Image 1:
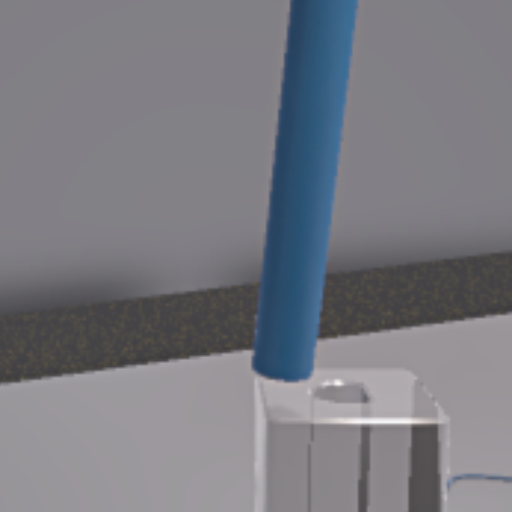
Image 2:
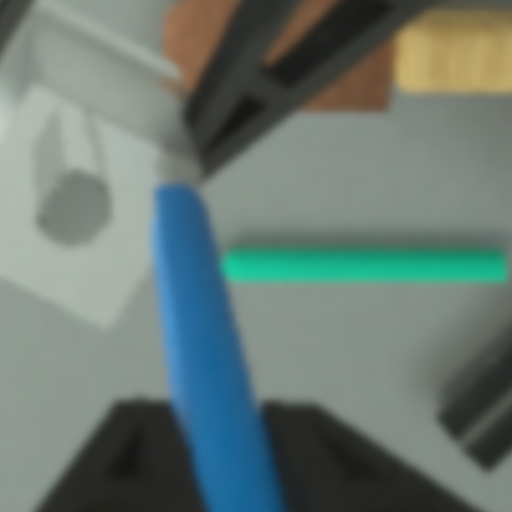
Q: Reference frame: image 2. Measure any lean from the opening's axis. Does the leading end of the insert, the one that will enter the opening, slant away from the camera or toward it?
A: away
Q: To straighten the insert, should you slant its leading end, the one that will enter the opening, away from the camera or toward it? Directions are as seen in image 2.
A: toward
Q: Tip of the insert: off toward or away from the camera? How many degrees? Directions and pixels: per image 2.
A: Away, 5°
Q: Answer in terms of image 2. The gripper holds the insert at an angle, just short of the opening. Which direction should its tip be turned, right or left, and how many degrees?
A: Left, 2 degrees
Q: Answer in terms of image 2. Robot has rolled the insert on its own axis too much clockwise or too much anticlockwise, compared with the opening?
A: anticlockwise
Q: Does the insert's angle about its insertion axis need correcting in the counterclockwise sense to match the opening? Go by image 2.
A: No.
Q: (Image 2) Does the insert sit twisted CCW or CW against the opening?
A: It sits twisted 27° CCW.
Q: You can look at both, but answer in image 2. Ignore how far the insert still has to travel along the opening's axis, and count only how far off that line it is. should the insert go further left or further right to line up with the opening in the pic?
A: further left
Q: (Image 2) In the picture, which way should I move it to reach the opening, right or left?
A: left
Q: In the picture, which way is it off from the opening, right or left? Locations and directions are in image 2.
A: right
